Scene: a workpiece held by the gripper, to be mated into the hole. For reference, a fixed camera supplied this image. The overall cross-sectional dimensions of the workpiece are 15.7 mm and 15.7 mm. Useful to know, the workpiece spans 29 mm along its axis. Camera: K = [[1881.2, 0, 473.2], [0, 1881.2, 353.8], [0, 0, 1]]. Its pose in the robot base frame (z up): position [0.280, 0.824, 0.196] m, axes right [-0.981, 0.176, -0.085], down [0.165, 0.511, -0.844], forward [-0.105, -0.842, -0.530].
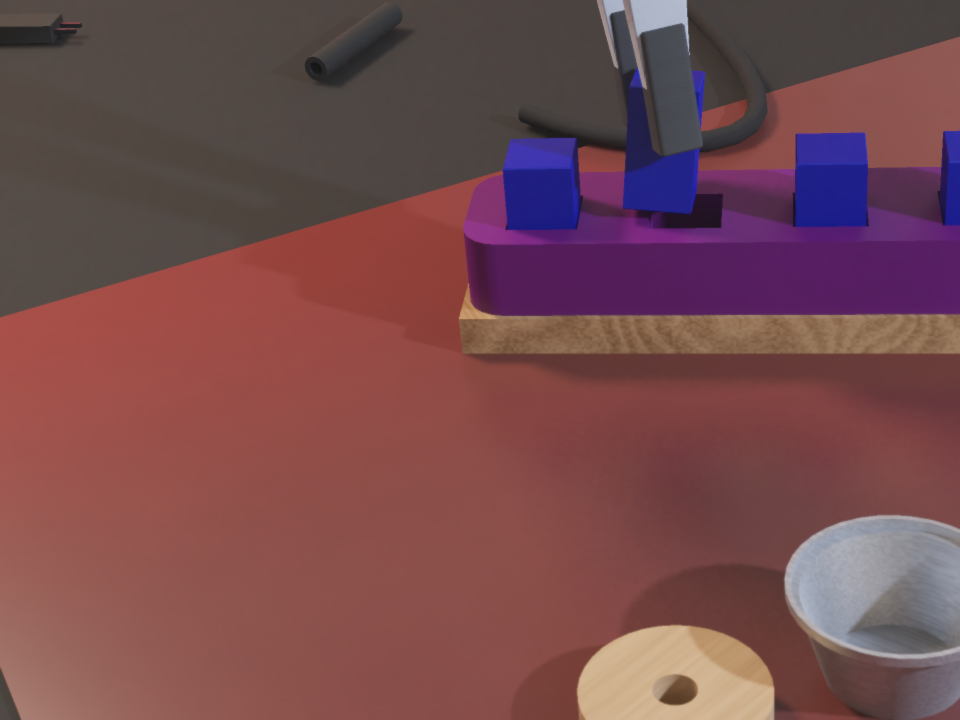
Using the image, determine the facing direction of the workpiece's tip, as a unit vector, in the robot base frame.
[0.12, 0.10, -0.99]
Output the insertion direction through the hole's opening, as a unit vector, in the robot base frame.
[0.00, 0.00, -1.00]
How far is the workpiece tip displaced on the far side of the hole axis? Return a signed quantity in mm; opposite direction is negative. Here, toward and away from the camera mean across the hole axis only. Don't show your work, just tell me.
3
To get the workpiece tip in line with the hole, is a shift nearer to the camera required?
Yes
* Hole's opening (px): (685, 210)
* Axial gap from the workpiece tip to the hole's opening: 2 mm
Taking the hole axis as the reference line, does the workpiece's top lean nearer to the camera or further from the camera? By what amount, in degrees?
Further, 7°
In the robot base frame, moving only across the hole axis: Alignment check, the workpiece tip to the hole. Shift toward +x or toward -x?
-x
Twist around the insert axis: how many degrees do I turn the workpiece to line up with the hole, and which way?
3°, counterclockwise
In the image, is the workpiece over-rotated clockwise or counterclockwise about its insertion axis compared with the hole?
clockwise
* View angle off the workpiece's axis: 70°
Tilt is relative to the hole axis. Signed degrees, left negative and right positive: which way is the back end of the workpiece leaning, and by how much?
+5°
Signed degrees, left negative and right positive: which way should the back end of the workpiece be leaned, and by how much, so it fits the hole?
-5°
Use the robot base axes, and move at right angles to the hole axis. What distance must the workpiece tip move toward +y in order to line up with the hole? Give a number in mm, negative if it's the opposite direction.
4
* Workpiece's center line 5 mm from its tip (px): (661, 180)
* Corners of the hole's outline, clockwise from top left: (651, 194), (722, 193), (721, 227), (647, 228)
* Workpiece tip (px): (659, 200)
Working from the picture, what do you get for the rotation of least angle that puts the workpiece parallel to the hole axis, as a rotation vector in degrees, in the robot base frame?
[-6, 7, 0]
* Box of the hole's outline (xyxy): [647, 193, 722, 228]
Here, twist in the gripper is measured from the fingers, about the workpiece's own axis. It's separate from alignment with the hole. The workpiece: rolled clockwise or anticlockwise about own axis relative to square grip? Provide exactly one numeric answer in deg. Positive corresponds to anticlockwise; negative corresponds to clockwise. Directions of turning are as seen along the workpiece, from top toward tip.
-21
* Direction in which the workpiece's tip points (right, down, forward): [-0.02, 0.90, 0.43]
